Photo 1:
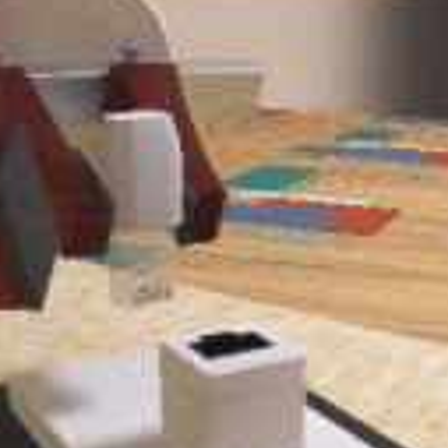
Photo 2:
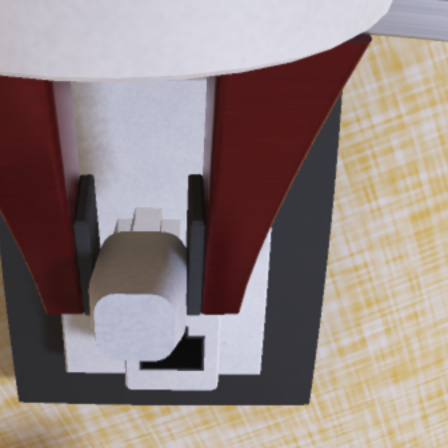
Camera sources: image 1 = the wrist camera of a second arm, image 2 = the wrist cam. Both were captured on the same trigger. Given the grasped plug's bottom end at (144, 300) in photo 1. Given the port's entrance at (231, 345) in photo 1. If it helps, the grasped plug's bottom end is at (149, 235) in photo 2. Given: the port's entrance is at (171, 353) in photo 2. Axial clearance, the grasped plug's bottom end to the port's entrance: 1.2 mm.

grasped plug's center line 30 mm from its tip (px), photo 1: (137, 144)
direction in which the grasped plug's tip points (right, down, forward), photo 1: [-0.01, 0.96, 0.29]
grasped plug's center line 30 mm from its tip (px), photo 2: (137, 310)
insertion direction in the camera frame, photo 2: [0.02, -0.44, 0.90]
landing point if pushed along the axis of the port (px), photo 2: (149, 232)
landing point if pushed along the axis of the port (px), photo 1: (144, 306)

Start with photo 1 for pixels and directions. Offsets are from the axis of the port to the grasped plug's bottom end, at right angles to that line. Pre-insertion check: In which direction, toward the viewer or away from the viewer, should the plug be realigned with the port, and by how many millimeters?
Toward the viewer, 22.0 mm

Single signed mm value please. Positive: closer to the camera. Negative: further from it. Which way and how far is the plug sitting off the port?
-22.0

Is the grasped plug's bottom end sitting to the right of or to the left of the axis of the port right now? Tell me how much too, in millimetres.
left, 15.5 mm
